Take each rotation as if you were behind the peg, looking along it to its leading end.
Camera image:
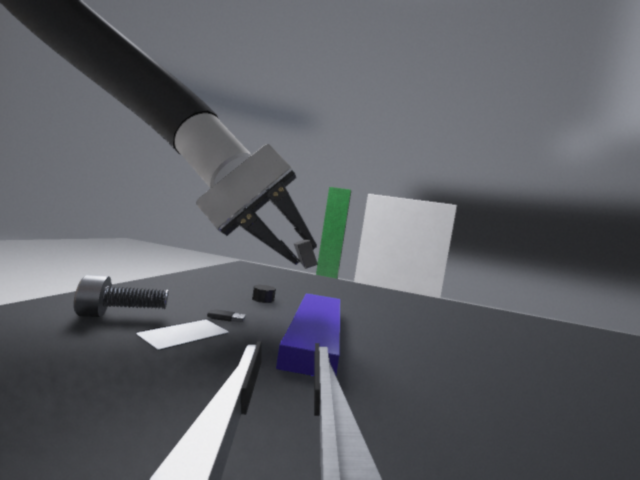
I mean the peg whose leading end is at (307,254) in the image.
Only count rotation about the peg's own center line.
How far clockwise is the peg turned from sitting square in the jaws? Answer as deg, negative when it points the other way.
-22
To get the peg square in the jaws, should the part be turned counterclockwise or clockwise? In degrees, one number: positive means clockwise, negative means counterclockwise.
22
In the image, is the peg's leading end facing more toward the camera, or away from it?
Toward
